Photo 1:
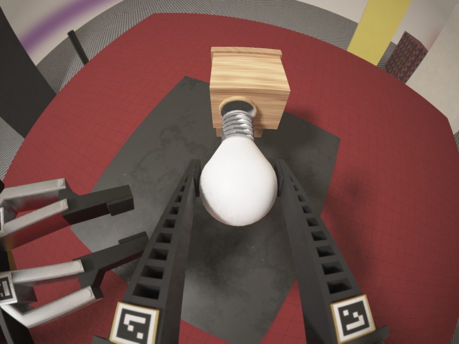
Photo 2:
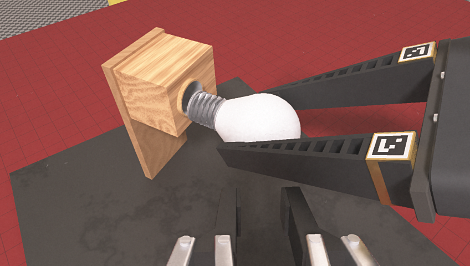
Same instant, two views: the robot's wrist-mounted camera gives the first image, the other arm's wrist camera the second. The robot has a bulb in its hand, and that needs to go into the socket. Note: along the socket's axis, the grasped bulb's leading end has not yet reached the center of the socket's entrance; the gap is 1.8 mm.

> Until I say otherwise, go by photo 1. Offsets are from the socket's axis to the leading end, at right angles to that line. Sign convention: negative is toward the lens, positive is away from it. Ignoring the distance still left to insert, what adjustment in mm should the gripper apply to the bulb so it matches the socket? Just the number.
-6.5
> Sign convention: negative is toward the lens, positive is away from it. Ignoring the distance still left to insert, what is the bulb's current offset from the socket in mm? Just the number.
6.5
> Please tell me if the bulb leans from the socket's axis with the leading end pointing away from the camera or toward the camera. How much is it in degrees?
toward, 2 deg
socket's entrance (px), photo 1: [237, 112]
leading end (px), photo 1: [237, 119]
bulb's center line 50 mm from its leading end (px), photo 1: [238, 175]
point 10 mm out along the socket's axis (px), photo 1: [238, 121]
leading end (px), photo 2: [195, 104]
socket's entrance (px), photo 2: [192, 98]
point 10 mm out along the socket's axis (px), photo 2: [203, 101]
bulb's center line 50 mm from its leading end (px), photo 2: [252, 127]
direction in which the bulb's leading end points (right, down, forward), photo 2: [-0.87, -0.35, 0.34]
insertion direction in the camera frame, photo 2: [-0.88, -0.33, 0.36]
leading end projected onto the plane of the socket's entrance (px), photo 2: [193, 104]
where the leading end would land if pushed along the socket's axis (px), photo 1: [237, 117]
